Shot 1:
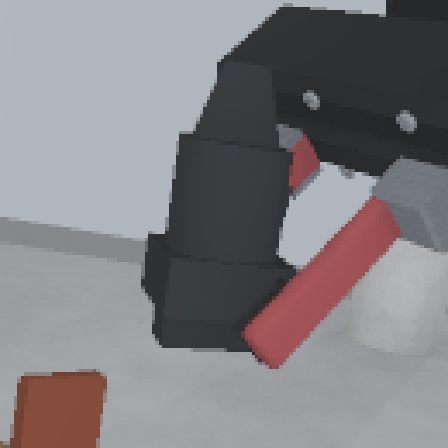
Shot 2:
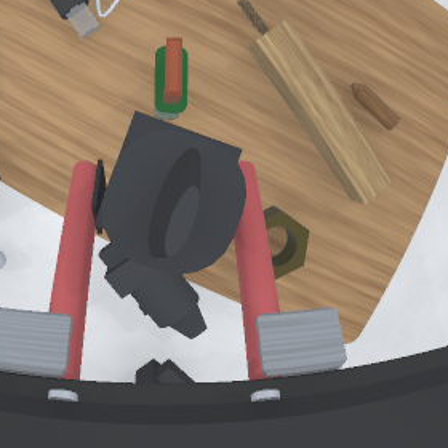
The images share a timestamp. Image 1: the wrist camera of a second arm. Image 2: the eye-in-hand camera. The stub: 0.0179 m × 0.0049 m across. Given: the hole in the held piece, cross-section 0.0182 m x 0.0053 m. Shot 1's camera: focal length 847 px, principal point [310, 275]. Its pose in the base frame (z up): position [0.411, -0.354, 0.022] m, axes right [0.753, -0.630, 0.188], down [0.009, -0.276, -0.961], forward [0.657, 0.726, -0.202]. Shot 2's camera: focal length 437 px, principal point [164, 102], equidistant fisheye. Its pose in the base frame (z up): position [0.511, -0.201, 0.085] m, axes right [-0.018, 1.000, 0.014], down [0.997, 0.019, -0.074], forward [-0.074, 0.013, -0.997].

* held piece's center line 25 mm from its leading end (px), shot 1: [222, 238]
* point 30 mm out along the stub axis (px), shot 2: [179, 45]
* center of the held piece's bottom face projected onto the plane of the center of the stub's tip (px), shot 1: [202, 368]
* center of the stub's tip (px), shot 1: [64, 374]
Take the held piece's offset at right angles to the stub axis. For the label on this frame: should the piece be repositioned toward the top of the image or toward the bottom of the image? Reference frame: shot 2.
Top
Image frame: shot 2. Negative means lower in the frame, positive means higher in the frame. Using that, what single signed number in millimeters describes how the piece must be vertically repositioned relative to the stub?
+33.3 mm
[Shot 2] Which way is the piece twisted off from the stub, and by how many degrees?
Clockwise, 18.9°
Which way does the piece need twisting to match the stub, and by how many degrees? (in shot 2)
Counterclockwise, 18.9°
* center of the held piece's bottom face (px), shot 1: [207, 342]
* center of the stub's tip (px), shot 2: [174, 65]
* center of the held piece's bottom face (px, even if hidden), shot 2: [164, 179]
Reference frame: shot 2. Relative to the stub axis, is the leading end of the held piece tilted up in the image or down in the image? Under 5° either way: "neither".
neither
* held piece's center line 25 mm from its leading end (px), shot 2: [168, 189]
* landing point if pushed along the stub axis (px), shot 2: [164, 177]
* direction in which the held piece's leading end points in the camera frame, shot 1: [-0.17, 0.97, 0.20]
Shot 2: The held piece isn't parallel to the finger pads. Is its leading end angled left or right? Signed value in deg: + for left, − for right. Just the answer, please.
2.0
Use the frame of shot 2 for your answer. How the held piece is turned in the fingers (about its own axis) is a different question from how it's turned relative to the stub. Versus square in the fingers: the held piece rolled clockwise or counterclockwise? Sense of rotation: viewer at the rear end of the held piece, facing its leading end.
clockwise
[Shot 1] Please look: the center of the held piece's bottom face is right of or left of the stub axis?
right
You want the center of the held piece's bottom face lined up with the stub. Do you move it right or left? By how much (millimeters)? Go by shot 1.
29.6 mm left
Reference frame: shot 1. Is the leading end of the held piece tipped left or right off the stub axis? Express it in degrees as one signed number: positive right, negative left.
1.2
